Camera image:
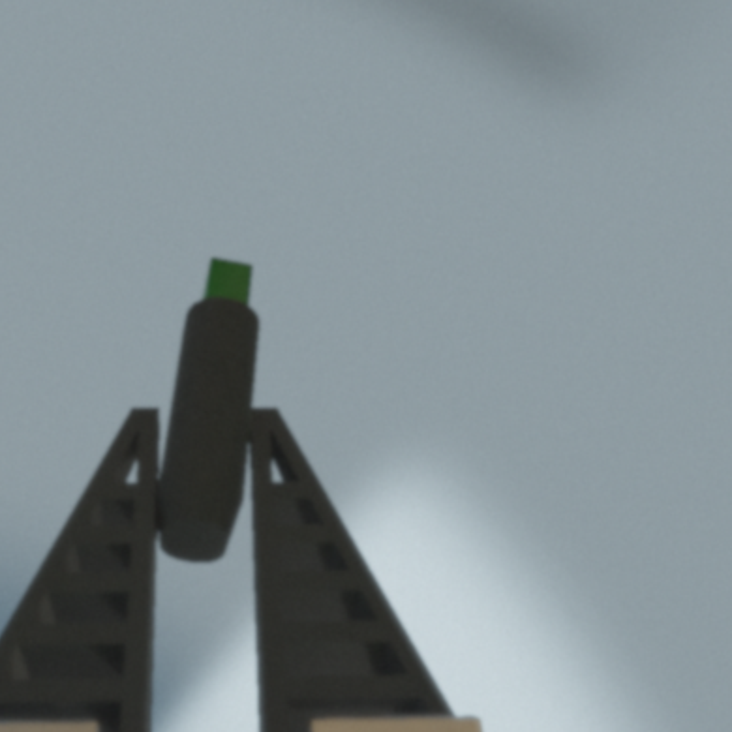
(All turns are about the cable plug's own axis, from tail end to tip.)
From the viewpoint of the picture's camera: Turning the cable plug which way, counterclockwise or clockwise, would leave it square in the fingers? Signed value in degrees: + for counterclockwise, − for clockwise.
+8
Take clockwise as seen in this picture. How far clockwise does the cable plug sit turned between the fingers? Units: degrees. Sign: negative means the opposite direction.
+8
